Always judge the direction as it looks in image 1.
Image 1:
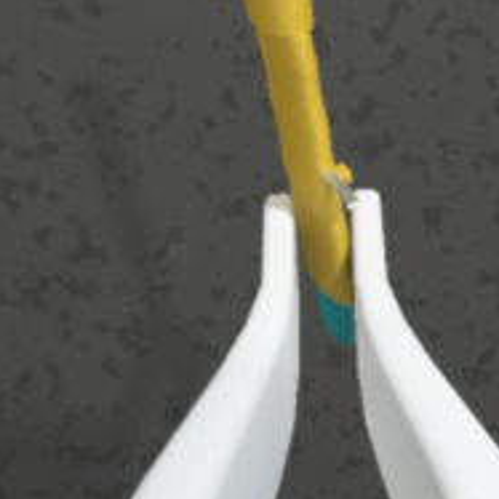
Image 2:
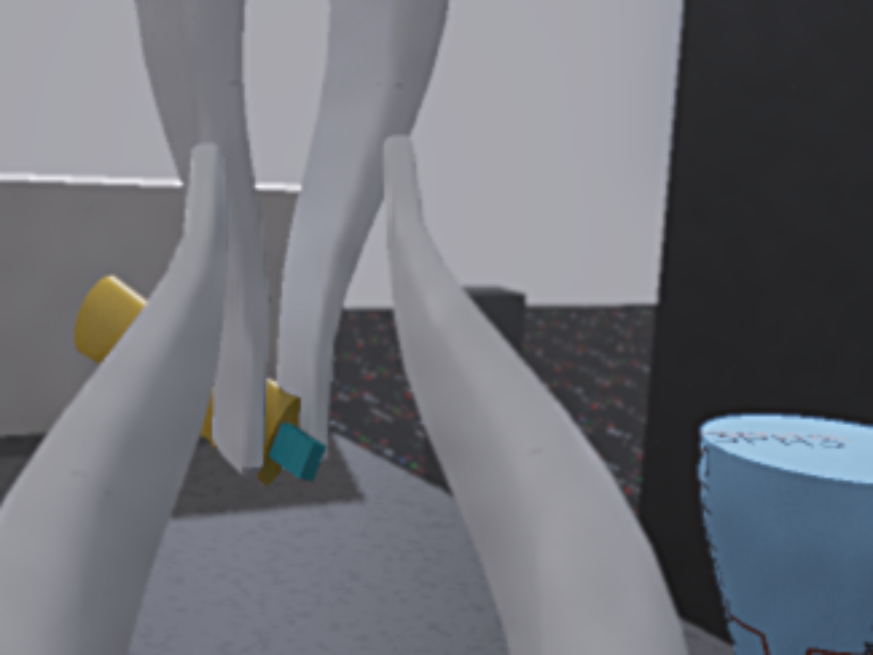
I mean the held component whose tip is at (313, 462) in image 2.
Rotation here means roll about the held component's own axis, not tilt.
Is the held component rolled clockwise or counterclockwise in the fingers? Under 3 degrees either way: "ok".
Counterclockwise
